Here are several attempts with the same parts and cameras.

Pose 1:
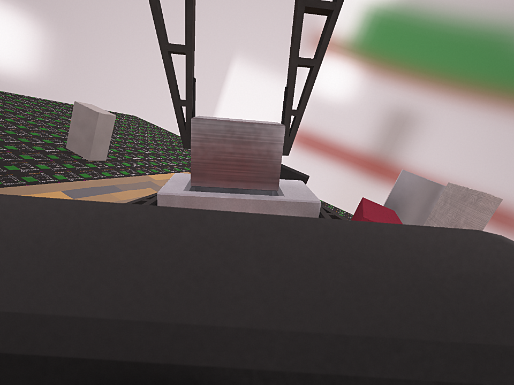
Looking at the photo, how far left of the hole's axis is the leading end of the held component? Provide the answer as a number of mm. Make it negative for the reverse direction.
0.0
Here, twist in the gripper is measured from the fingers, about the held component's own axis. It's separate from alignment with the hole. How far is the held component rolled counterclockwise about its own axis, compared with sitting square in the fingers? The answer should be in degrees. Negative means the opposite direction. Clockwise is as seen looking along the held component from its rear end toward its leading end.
0
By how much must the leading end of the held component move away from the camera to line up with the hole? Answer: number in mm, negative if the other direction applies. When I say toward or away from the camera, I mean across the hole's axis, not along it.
0.0
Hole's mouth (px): (234, 185)
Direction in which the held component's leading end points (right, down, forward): [-0.08, 0.95, 0.30]

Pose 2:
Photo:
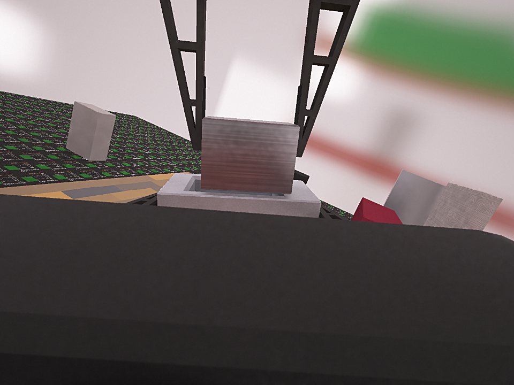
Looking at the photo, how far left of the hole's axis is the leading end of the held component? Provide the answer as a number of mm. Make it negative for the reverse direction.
-6.4
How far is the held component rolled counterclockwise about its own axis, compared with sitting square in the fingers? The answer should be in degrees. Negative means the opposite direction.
0
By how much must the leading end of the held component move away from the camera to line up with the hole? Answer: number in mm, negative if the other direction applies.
6.1
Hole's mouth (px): (234, 185)
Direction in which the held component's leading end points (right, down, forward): [-0.08, 0.95, 0.30]

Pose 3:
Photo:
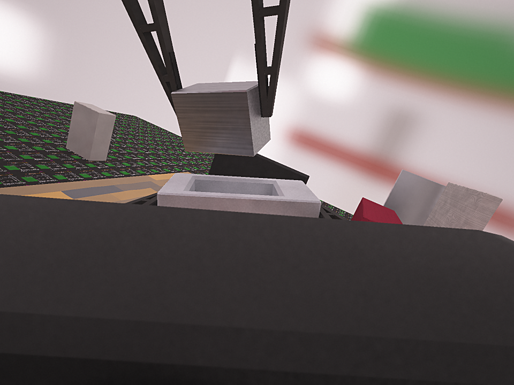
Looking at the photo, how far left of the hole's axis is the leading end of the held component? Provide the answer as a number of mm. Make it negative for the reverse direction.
5.4
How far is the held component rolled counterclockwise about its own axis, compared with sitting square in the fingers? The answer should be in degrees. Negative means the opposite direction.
-7
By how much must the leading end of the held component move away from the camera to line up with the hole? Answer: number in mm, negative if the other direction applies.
-19.4
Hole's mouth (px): (234, 185)
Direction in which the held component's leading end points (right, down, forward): [0.10, 0.85, 0.51]

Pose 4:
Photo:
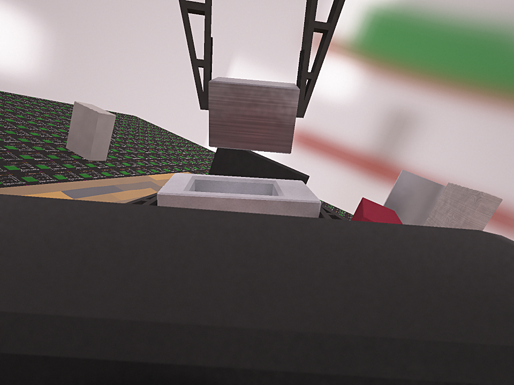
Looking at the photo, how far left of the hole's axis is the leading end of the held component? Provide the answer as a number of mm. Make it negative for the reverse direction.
-8.4
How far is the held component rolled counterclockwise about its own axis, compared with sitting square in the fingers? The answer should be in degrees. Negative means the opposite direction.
-12
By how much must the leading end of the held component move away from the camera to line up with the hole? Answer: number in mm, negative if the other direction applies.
-15.4
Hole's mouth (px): (234, 185)
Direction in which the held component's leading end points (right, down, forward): [-0.08, 0.89, 0.46]

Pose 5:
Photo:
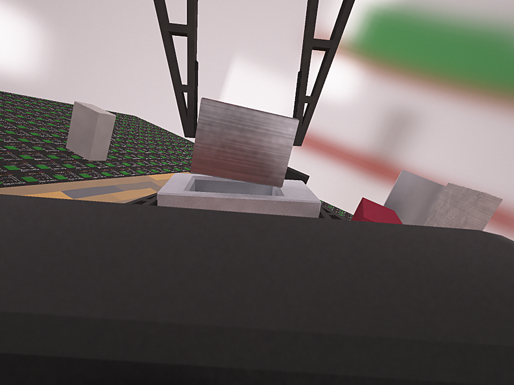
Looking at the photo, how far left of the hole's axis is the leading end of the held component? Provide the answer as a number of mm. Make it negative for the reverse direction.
0.0
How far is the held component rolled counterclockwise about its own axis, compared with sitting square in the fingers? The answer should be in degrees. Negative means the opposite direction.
6
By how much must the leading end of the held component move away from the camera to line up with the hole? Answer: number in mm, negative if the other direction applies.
8.3
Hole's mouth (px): (234, 185)
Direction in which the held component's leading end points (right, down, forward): [-0.21, 0.93, 0.29]

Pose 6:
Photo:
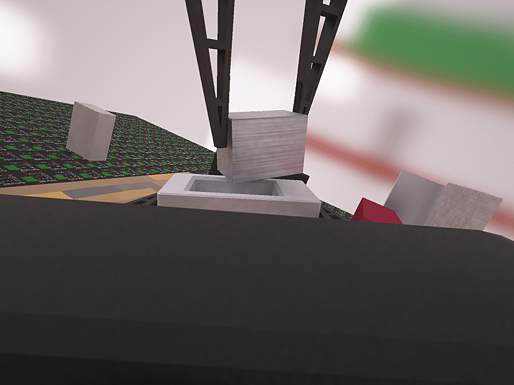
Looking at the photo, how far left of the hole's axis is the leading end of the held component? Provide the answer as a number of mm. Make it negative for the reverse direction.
-15.1
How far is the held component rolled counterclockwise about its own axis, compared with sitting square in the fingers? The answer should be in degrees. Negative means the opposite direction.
-9
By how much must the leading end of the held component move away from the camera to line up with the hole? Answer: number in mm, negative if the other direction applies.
-14.7
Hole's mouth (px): (234, 185)
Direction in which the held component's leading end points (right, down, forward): [-0.02, 0.91, 0.40]

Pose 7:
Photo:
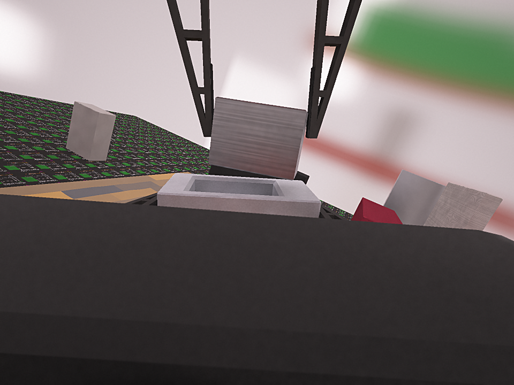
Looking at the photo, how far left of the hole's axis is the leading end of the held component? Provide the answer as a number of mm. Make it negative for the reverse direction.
-11.3
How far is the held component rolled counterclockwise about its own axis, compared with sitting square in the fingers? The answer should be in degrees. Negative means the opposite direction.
-17
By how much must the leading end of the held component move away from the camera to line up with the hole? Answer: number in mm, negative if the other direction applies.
-0.4
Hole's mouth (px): (234, 185)
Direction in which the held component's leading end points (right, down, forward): [-0.15, 0.95, 0.26]

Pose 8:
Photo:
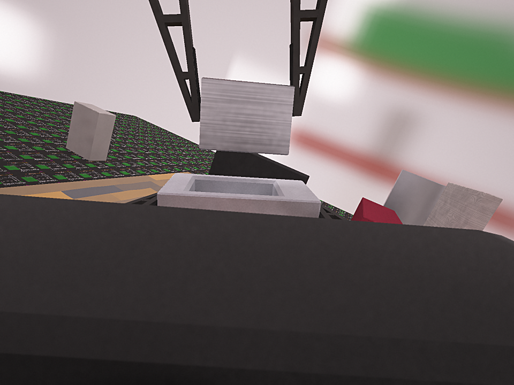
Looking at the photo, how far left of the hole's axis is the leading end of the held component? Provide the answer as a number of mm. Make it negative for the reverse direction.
-3.9
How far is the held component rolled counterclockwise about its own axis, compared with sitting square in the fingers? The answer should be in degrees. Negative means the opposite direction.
1
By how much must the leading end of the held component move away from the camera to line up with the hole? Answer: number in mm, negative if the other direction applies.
-2.0
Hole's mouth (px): (234, 185)
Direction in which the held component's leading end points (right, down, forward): [-0.07, 0.98, 0.16]
